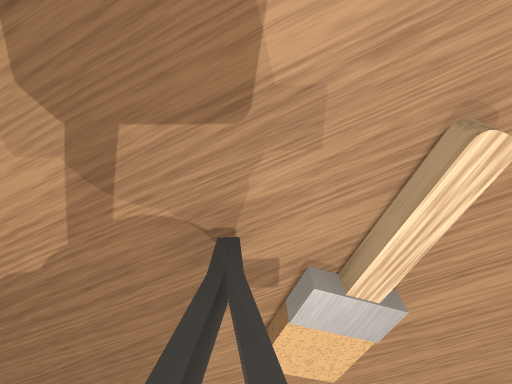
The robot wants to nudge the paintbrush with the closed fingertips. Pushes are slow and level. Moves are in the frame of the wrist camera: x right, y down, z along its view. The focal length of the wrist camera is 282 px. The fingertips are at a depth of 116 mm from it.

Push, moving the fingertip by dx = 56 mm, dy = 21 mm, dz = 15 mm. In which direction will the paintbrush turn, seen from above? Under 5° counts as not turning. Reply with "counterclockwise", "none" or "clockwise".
clockwise
